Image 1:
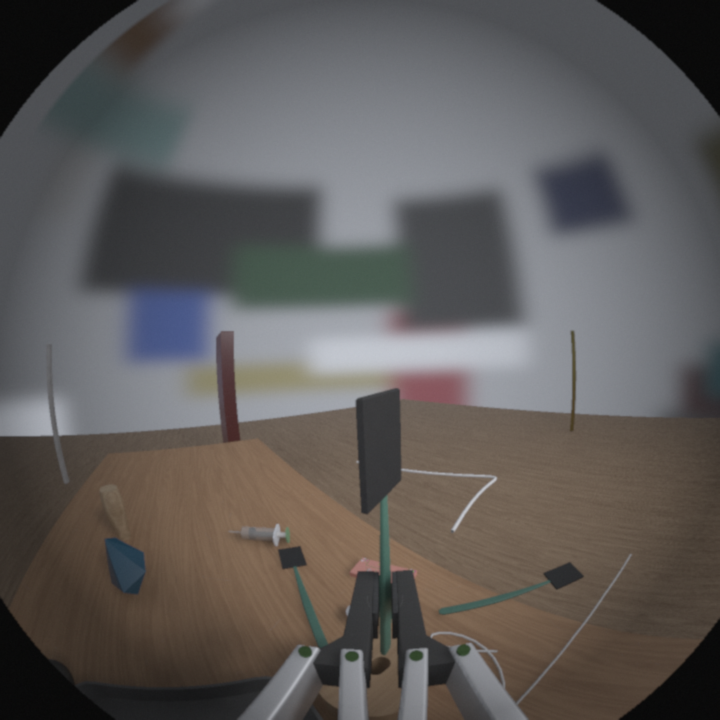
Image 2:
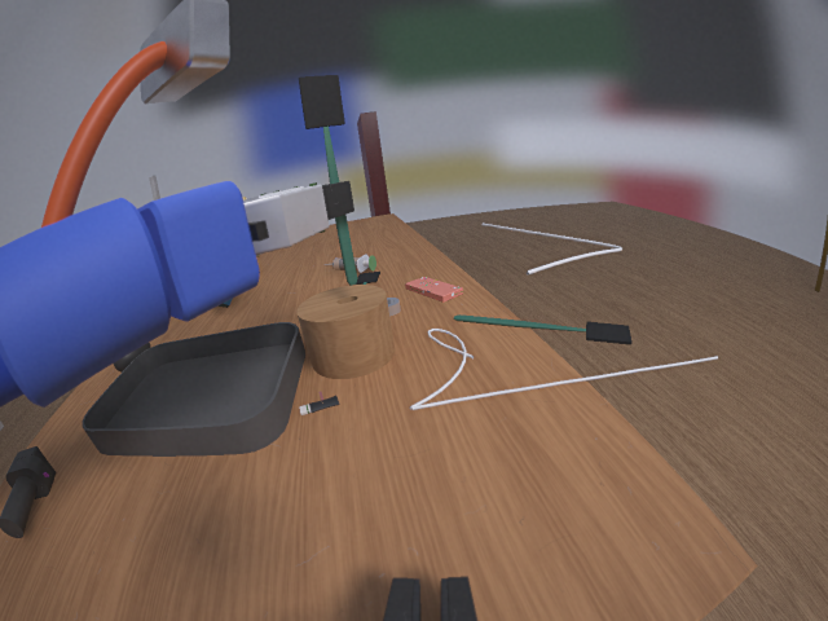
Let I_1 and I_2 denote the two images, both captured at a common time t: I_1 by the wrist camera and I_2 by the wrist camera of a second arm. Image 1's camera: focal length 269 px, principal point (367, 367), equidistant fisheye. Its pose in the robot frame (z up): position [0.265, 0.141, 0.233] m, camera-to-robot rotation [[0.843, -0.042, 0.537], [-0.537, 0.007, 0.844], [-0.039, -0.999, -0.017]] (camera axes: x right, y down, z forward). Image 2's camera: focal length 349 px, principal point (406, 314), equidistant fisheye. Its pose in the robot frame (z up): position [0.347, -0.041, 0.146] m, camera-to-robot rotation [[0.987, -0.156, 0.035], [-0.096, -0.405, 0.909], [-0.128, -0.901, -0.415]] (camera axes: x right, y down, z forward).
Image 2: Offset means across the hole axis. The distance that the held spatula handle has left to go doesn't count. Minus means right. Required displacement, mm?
6.8 mm
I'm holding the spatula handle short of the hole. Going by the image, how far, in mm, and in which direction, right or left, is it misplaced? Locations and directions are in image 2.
6.8 mm, right
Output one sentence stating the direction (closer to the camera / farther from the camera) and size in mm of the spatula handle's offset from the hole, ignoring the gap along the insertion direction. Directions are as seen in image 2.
The spatula handle is 1.2 mm farther from the camera.
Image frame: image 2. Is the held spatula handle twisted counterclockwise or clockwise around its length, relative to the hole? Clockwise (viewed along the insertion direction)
Counterclockwise
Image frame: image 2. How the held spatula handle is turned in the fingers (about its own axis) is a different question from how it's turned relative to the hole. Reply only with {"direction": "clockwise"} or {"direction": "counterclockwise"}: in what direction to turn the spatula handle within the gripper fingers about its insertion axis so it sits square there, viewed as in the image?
{"direction": "counterclockwise"}
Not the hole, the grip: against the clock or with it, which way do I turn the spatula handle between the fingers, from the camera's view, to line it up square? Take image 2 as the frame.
against
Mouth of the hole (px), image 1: (378, 665)
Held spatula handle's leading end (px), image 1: (385, 652)
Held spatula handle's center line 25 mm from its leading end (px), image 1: (385, 633)
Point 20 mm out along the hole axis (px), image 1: (377, 653)
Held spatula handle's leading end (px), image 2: (353, 284)
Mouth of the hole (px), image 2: (347, 299)
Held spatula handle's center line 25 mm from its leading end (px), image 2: (347, 253)
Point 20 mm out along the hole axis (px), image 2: (342, 276)
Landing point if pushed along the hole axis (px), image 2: (355, 297)
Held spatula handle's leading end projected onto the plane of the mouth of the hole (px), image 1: (385, 659)
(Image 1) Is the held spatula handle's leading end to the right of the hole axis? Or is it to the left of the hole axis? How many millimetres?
Right, 4.4 mm
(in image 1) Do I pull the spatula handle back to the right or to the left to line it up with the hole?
left
